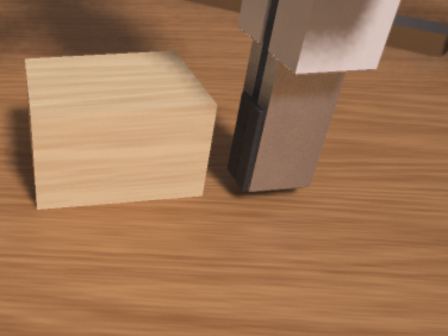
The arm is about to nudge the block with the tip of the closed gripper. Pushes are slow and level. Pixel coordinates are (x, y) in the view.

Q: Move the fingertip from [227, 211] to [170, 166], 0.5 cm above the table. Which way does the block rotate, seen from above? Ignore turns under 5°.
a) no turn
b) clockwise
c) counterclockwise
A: c
